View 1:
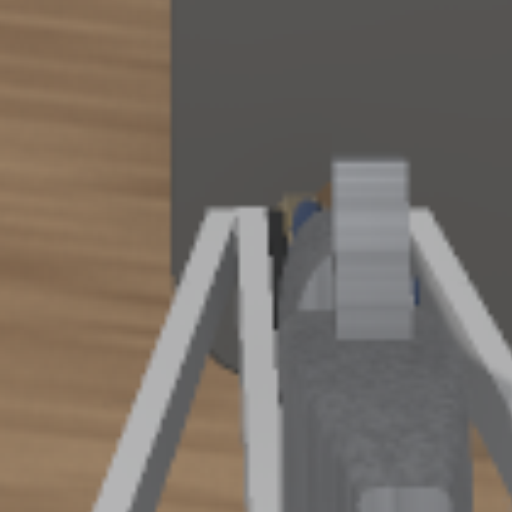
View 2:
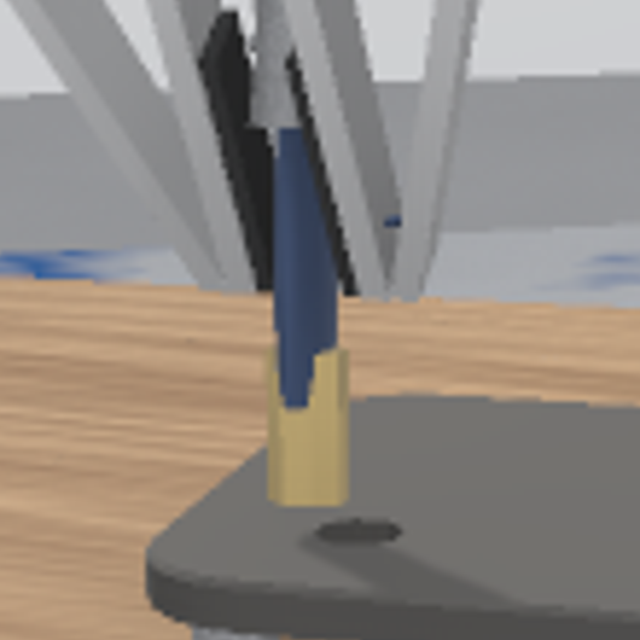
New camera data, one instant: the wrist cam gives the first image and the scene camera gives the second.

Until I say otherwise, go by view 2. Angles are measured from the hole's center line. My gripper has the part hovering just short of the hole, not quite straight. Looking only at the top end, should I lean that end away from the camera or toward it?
Toward the camera.
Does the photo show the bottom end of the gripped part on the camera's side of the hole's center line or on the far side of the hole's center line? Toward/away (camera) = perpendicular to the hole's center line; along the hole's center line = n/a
Far side
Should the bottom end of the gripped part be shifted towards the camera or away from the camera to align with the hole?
Towards
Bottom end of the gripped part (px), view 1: [300, 230]
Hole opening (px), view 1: [341, 220]
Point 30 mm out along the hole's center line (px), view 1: [395, 412]
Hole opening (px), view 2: [359, 532]
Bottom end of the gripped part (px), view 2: [308, 500]
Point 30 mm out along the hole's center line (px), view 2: [333, 9]
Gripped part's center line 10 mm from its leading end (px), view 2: [306, 324]
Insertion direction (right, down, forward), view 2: [0.06, 1.00, 0.08]
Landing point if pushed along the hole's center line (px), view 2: [310, 528]
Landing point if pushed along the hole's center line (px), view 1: [298, 221]
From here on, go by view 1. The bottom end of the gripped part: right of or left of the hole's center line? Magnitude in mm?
2.8 mm left
